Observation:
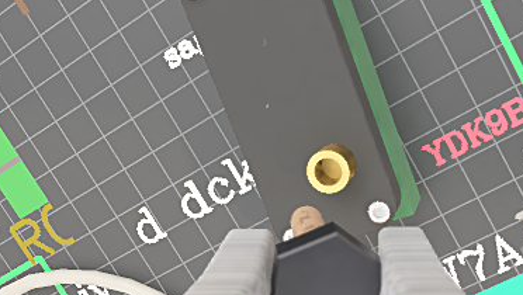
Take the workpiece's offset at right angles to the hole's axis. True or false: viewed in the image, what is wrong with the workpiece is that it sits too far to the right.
True

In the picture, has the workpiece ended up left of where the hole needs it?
No

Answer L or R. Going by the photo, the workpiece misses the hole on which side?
R

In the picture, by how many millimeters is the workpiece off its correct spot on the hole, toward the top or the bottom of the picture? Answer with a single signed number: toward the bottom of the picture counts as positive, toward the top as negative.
+5 mm

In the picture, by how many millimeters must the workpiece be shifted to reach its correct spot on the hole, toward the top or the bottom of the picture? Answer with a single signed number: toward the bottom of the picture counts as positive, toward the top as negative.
-5 mm

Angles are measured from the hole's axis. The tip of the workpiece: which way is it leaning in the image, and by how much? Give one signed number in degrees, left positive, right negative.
20°
